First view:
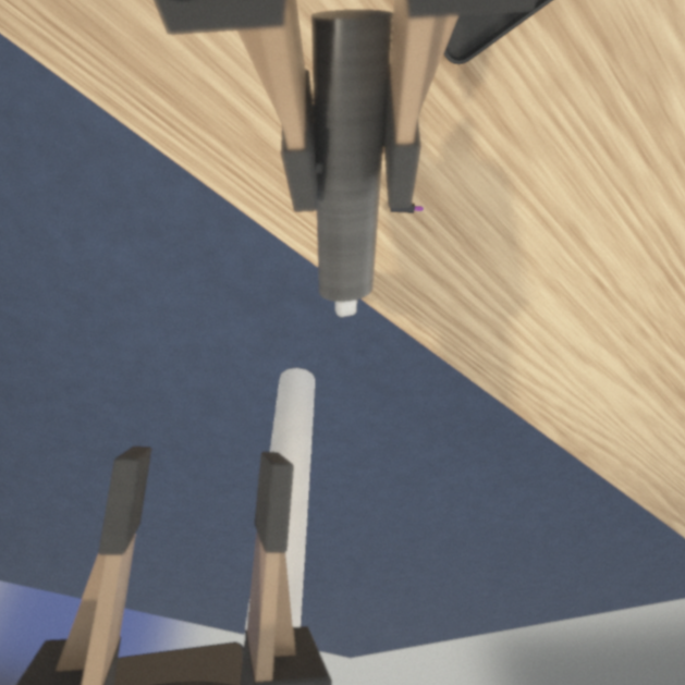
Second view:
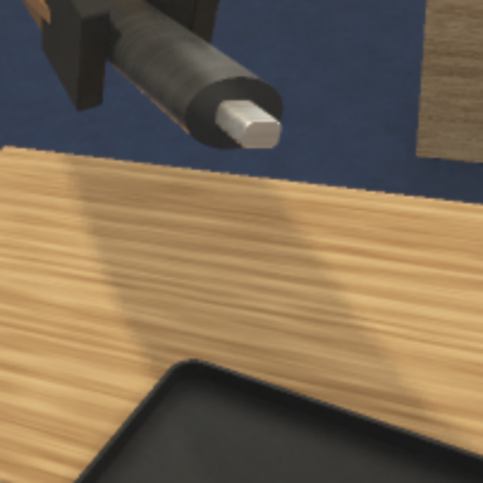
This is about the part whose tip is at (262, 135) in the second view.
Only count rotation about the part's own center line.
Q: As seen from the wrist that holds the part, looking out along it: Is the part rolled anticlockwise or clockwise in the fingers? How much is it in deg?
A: 16 degrees anticlockwise
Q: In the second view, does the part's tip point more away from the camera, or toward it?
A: toward
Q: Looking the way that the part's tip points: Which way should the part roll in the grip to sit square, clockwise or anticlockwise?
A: clockwise
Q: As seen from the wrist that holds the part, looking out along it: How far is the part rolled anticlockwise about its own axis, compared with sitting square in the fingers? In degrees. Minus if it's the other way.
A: +16
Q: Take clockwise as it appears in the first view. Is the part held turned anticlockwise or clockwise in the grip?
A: anticlockwise
